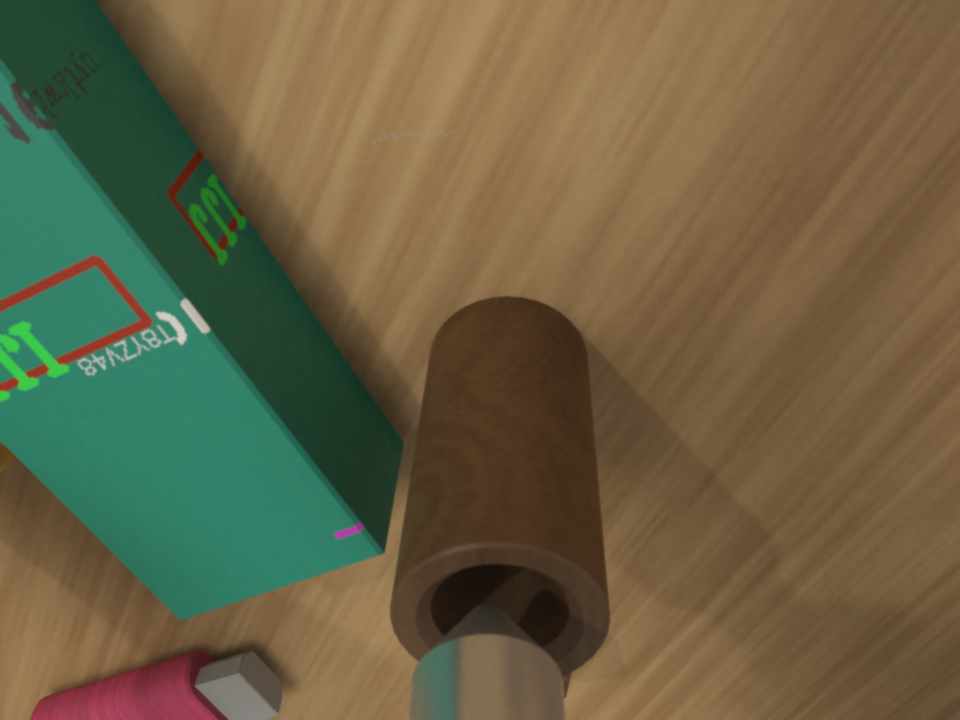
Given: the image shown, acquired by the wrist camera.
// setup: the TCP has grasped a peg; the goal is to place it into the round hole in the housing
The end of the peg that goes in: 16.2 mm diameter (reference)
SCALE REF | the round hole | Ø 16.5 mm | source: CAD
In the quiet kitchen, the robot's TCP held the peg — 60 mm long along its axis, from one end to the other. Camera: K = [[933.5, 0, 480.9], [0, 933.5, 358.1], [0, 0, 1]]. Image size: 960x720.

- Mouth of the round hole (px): (499, 622)
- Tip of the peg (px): (486, 615)
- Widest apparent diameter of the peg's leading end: 32 px
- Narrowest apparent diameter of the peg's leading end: 22 px
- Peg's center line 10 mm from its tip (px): (486, 687)
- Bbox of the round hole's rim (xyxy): [429, 574, 569, 666]
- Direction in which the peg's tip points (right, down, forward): [0.00, -0.54, 0.84]
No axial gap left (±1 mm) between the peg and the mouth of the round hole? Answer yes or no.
Yes
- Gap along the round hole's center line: 0.3 mm
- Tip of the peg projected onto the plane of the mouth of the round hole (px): (486, 613)
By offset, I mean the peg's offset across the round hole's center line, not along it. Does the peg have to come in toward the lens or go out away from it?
out
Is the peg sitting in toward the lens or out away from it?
in
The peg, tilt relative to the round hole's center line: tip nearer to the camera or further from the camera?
Further
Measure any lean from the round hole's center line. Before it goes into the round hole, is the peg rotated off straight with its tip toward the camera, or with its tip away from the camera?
It's rotated with its tip away from the camera.
